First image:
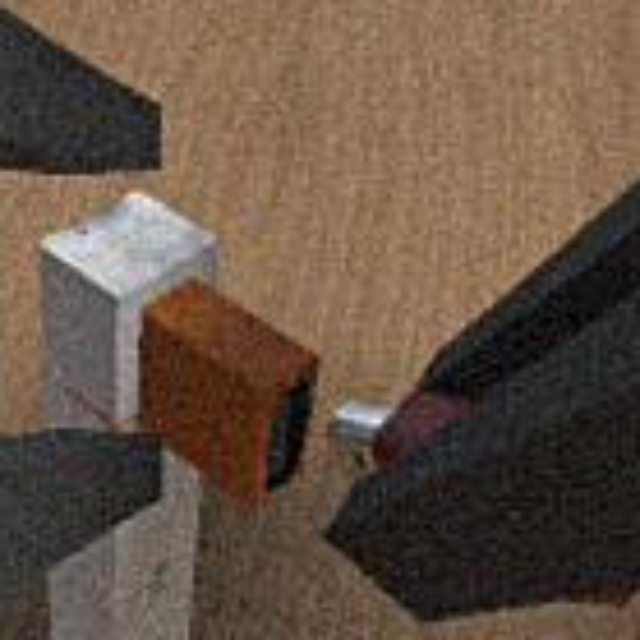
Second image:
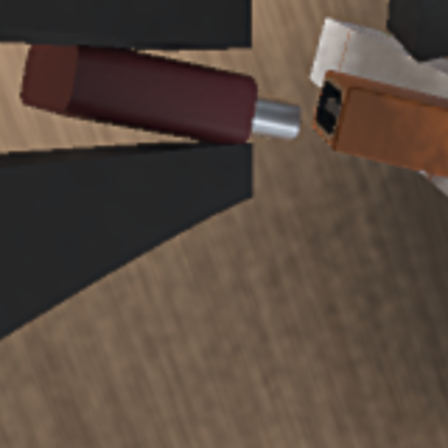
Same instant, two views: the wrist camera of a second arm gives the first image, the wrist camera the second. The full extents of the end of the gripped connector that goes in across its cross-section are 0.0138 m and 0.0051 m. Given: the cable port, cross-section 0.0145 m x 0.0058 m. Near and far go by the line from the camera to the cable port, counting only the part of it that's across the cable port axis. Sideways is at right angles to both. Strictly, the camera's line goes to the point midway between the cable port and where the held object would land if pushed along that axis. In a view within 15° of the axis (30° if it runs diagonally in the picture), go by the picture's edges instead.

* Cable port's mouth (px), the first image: (287, 437)
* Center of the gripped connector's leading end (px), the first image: (358, 461)
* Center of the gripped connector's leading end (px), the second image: (270, 118)
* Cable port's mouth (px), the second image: (328, 107)
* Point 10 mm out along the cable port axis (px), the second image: (253, 88)
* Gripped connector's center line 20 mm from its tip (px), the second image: (134, 91)
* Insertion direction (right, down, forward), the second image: [0.97, 0.24, 0.08]
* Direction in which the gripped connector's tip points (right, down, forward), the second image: [0.85, 0.18, 0.50]
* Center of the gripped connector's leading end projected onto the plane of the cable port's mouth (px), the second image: (320, 130)
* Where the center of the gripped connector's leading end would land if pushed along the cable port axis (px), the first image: (308, 427)

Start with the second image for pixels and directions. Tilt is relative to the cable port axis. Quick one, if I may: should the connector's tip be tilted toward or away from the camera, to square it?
Toward

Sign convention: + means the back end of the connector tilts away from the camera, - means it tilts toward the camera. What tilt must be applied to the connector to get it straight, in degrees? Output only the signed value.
+25

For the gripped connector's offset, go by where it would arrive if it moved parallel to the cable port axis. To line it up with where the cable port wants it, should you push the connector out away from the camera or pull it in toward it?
Pull in

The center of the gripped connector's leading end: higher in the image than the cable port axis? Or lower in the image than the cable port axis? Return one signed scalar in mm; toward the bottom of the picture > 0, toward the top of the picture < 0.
3.2

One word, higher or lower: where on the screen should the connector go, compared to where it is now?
higher

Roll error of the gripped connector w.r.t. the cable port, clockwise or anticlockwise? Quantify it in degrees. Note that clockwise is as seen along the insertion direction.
11 deg anticlockwise

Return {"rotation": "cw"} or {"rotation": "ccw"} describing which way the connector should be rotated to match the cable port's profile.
{"rotation": "cw"}
